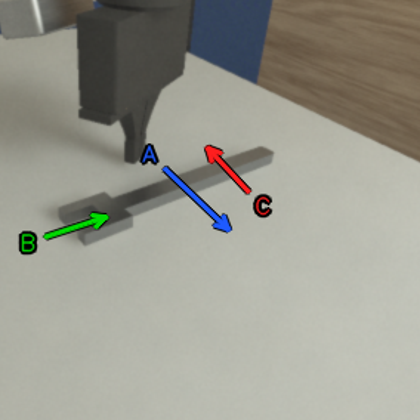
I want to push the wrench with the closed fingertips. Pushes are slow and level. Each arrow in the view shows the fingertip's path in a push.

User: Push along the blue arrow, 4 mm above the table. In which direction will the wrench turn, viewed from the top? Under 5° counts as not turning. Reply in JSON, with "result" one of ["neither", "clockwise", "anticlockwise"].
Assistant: {"result": "clockwise"}
